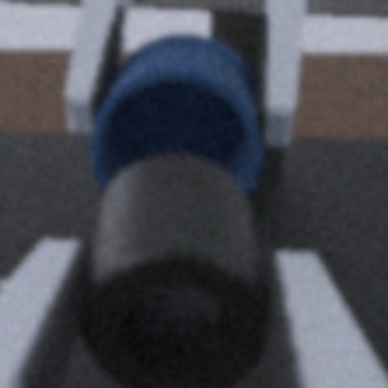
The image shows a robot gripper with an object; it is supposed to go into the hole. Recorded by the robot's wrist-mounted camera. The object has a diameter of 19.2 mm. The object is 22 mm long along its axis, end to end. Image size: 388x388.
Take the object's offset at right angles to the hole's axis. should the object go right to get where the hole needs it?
no

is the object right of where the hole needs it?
yes

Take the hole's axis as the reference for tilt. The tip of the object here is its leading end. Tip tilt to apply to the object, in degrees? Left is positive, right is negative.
-4°

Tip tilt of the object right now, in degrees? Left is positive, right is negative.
+4°

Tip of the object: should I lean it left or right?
Right.

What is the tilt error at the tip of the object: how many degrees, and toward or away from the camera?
8° toward the camera

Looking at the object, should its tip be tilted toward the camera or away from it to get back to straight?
away

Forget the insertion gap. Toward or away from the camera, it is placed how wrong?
Too far away from the camera

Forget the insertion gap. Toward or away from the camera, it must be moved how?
Toward the camera

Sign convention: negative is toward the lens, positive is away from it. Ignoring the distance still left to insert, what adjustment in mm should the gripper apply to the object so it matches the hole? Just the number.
-4.8
